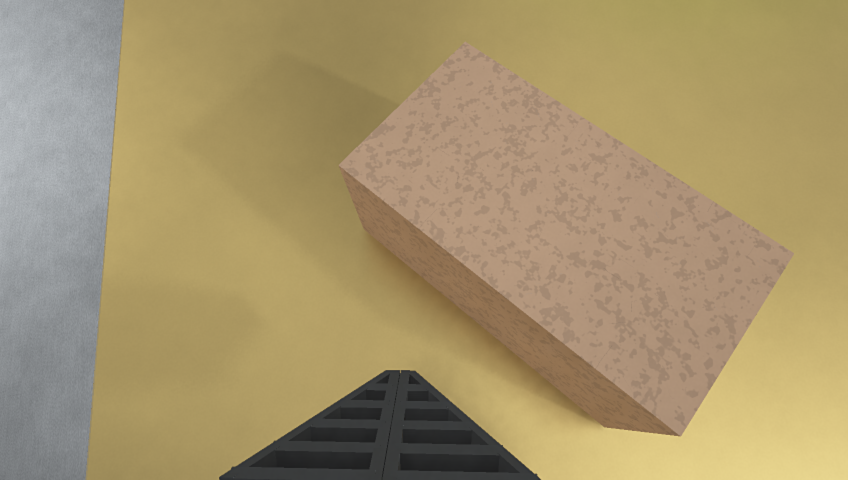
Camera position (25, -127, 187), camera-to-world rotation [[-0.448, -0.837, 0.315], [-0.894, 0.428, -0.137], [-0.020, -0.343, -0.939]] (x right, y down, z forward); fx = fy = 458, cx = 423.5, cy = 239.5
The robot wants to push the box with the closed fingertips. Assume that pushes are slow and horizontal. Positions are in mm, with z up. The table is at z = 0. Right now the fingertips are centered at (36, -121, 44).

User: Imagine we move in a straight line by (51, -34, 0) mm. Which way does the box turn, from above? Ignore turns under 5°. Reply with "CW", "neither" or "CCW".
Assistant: CW
